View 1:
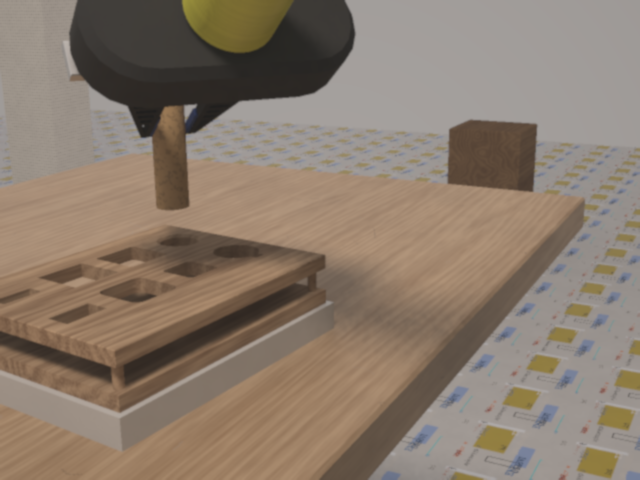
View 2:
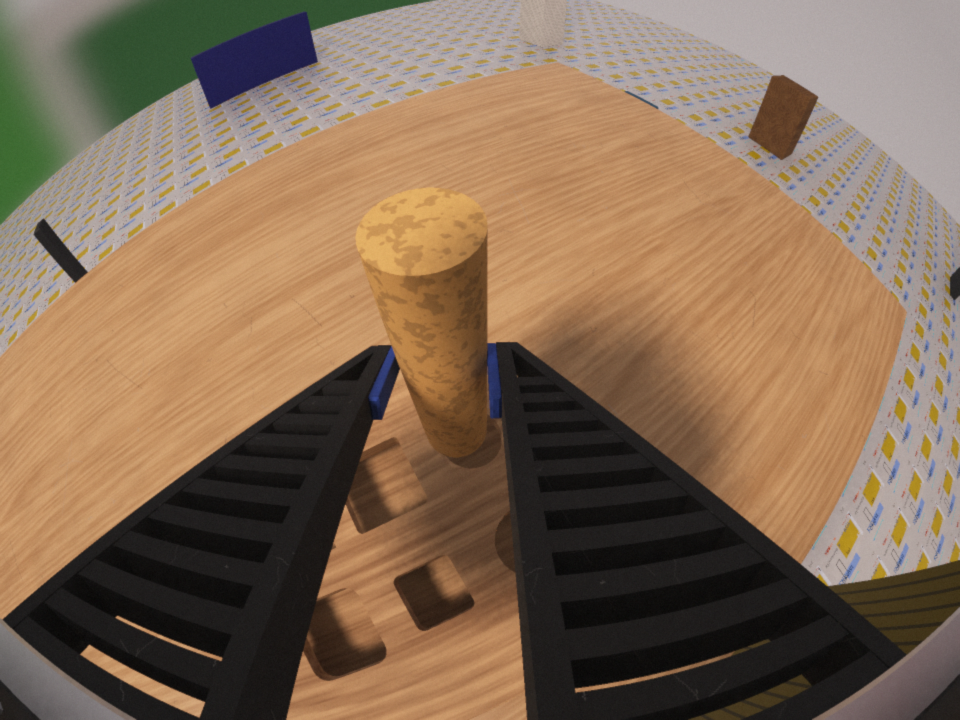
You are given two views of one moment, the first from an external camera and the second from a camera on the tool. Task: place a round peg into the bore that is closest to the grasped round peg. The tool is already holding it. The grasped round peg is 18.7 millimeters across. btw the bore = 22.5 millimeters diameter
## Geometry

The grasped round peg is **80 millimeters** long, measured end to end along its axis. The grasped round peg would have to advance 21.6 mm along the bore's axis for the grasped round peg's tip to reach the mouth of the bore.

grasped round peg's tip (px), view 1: [173, 206]
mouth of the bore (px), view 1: [179, 239]
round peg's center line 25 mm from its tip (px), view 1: [170, 163]
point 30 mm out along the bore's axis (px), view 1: [176, 189]
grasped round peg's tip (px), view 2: [456, 428]
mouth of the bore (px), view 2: [471, 437]
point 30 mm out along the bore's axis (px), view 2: [467, 403]
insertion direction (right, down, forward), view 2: [0.02, 0.51, 0.86]
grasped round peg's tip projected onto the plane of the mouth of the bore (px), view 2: [460, 449]
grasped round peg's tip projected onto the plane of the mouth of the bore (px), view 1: [175, 242]
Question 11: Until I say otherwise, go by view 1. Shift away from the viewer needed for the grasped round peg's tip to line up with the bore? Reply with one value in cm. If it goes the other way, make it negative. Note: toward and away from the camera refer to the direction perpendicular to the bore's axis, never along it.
0.54
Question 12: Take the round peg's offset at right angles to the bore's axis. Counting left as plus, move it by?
-2.4 mm
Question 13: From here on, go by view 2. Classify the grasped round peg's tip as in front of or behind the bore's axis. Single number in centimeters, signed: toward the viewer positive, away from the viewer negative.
0.39
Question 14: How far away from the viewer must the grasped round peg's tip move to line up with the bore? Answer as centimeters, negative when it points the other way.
0.39
